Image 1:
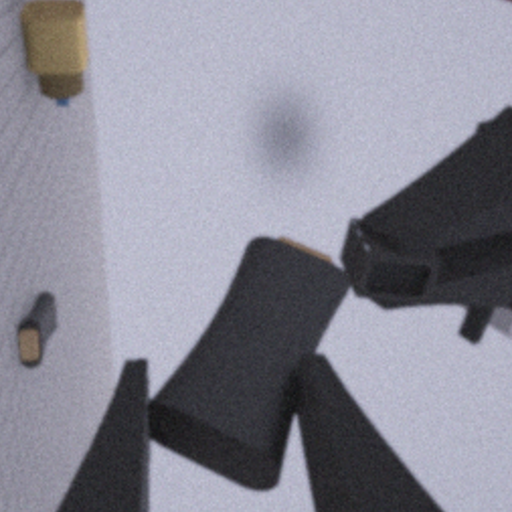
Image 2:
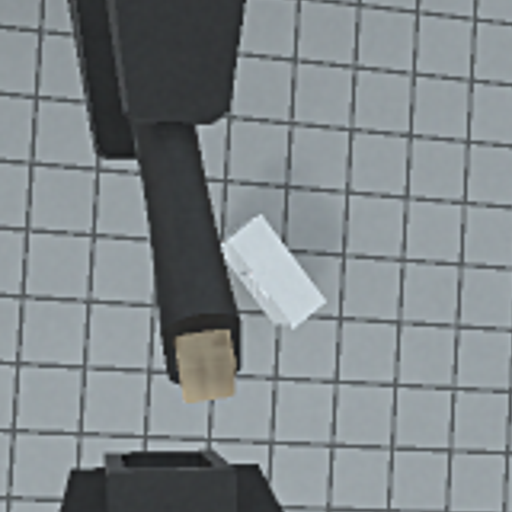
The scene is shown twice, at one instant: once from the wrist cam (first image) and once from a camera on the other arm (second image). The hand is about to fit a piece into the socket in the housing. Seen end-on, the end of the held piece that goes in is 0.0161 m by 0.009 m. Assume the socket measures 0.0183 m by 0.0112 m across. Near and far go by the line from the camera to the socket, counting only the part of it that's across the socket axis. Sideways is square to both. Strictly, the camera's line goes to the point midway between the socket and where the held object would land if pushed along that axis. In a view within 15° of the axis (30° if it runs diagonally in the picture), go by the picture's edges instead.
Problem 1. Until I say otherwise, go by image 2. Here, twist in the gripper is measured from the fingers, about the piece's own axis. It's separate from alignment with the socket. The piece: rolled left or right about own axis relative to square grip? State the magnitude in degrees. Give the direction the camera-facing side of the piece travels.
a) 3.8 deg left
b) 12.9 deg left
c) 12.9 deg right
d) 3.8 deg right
b
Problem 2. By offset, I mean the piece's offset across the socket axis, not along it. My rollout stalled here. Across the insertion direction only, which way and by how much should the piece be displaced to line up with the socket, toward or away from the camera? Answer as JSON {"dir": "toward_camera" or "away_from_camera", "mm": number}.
{"dir": "toward_camera", "mm": 34}
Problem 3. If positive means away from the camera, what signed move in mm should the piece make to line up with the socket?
-34 mm
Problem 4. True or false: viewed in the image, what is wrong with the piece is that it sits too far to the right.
True
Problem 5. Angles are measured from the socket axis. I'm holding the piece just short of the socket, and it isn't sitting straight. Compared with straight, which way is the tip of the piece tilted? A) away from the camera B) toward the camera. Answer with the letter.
B
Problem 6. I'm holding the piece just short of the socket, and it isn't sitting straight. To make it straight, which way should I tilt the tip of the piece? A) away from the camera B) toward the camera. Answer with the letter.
A
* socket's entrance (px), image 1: (398, 279)
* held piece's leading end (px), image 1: (302, 257)
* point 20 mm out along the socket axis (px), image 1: (420, 321)
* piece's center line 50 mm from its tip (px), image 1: (240, 381)
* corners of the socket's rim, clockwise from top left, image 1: (373, 261), (433, 266), (421, 297), (363, 292)
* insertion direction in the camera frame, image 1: [-0.06, -0.51, 0.86]
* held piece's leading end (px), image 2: (208, 383)
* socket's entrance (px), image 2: (165, 460)
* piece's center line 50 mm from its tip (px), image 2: (164, 133)
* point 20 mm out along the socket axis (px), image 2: (162, 307)
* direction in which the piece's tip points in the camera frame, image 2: [0.14, 0.88, -0.45]
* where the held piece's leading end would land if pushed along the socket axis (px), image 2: (209, 436)
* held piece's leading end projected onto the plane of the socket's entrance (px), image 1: (296, 241)
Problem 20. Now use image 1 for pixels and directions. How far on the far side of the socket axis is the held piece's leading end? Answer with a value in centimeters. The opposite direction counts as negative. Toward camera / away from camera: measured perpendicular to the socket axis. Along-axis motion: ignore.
-2.6
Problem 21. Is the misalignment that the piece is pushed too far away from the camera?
No
